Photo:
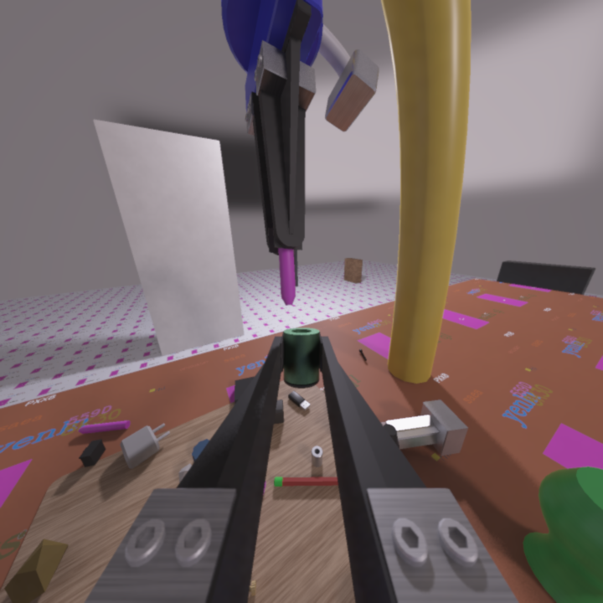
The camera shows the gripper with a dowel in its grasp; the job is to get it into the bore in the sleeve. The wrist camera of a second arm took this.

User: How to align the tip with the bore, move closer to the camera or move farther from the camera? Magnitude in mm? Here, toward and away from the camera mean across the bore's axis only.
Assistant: Hard to tell from this view: probably between 17.0 mm closer and 3.0 mm closer. A closer look or another angle would help.

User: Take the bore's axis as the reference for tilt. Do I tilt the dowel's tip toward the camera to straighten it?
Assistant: No.

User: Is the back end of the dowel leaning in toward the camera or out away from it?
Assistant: away

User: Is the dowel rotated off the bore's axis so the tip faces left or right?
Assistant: Right

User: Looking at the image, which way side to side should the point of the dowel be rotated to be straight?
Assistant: Left

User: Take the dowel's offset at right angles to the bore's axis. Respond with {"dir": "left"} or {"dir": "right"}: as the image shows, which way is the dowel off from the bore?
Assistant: {"dir": "left"}

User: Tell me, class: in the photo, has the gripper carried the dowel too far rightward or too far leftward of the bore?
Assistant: It has carried it too far leftward.

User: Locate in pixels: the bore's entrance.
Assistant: (301, 330)

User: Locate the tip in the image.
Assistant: (288, 305)

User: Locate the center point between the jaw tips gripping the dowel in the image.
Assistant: (285, 251)

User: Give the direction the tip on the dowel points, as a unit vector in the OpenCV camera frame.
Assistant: [0.06, 1.00, -0.05]

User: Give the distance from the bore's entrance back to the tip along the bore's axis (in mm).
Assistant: 16.6 mm

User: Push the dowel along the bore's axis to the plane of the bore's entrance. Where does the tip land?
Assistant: (288, 329)

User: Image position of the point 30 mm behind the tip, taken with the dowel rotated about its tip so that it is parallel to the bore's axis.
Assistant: (288, 261)

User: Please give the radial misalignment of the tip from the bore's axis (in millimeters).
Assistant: 10.7 mm
